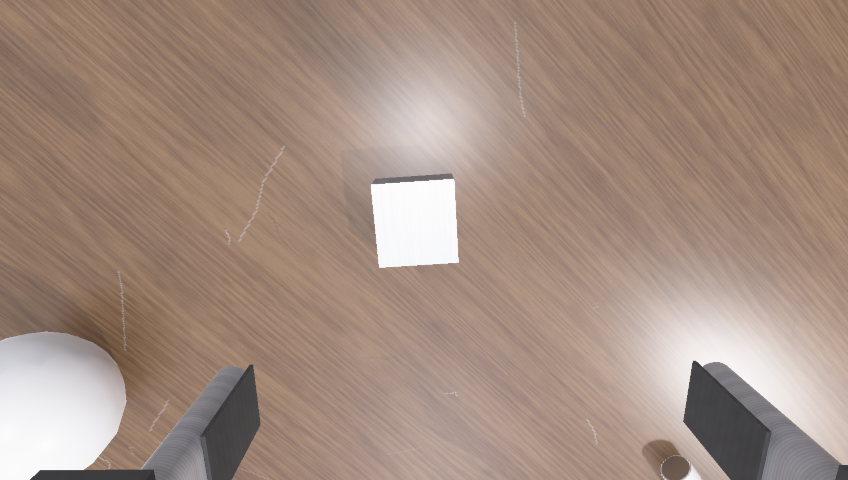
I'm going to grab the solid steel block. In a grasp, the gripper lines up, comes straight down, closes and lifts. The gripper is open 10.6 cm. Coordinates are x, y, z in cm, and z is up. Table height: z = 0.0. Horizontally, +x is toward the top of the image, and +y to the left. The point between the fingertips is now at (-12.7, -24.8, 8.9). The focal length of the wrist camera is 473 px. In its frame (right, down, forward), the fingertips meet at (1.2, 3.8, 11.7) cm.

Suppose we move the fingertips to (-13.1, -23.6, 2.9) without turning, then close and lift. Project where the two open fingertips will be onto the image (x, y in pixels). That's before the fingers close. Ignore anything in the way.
(281, 309) and (566, 306)

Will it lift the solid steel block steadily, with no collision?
No.

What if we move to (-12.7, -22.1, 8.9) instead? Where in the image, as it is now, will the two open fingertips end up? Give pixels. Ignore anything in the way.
(145, 394) and (574, 391)

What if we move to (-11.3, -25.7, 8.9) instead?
(288, 345) and (732, 341)
